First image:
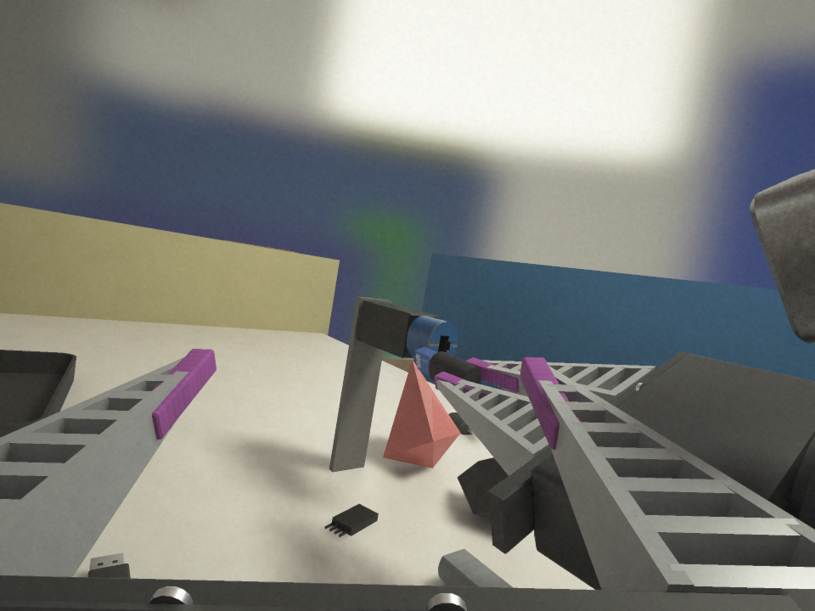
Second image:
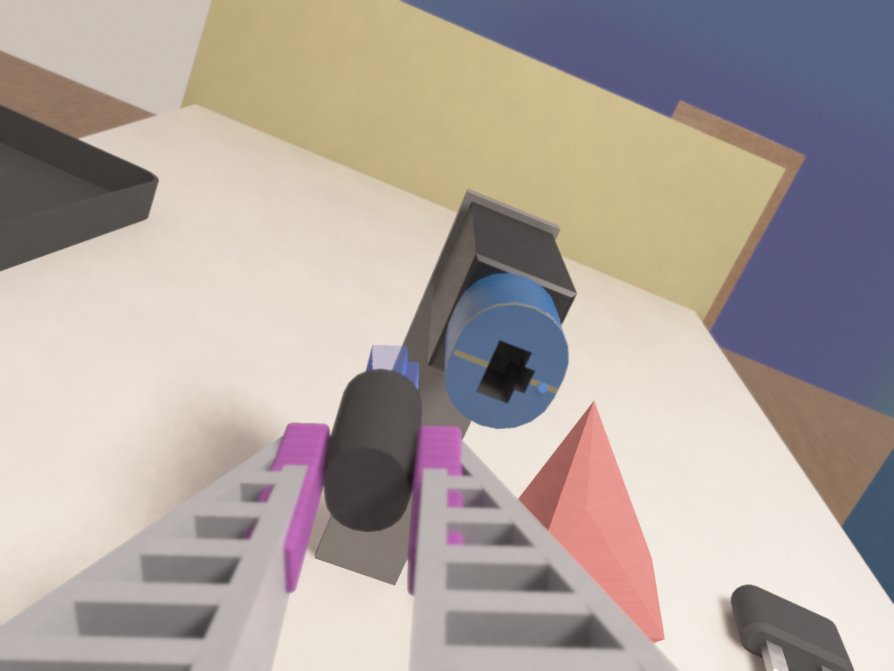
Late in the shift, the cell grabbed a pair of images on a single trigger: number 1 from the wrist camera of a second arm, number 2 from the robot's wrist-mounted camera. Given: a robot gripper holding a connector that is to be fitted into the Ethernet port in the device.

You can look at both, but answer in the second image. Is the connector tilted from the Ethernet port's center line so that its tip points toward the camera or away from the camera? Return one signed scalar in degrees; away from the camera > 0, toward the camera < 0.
-3
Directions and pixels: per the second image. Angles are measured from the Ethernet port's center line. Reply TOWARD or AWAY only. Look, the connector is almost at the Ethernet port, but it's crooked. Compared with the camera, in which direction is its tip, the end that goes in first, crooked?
TOWARD
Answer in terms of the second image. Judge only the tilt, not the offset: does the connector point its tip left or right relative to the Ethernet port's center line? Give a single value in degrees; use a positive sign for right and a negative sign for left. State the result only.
1
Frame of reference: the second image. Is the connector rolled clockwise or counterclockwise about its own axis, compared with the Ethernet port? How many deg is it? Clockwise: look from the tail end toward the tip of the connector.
21° counterclockwise
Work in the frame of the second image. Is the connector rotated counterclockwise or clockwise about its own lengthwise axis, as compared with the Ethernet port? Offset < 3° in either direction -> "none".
Counterclockwise
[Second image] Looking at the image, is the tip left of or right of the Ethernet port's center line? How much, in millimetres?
22.2 mm left
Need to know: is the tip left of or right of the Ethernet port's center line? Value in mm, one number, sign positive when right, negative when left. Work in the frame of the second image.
-22.2
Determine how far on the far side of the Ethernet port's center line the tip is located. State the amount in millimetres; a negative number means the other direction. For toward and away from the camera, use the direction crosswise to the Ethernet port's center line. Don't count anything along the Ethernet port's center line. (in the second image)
-2.0
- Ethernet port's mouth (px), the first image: (443, 345)
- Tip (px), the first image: (420, 357)
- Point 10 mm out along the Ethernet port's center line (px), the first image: (454, 349)
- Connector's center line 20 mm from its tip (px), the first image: (444, 369)
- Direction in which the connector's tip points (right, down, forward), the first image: [-0.61, -0.21, 0.77]
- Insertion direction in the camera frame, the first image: [-0.62, -0.16, 0.77]
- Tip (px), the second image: (389, 372)
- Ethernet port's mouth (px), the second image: (503, 372)
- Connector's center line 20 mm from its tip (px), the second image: (379, 423)
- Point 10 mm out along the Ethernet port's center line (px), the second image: (506, 393)
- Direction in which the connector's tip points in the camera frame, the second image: [0.03, -0.40, 0.92]
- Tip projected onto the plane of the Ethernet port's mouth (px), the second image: (391, 361)
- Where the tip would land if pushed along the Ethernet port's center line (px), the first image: (414, 355)
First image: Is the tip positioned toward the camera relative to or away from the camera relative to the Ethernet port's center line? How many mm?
19.5 mm toward
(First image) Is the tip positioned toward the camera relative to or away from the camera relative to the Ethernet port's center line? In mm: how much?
19.5 mm toward
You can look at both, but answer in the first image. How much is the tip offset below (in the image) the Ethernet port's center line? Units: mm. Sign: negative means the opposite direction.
10.8
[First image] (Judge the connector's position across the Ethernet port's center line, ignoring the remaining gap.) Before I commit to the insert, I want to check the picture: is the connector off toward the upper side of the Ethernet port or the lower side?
It's off toward the lower side in the picture.
